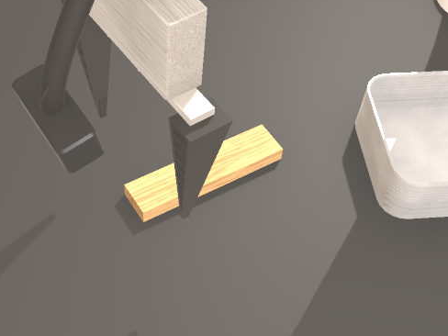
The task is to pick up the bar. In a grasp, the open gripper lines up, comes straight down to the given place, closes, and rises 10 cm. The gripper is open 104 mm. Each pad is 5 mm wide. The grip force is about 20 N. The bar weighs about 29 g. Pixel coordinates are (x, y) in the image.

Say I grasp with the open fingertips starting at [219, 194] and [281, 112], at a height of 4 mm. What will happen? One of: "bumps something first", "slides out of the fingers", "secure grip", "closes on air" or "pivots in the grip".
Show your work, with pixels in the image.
Way in: clear.
The fingers overlap it by 9 mm from their tips.
They meet a corner or a slope.
That's too steep for friction to hold.
Answer: slides out of the fingers
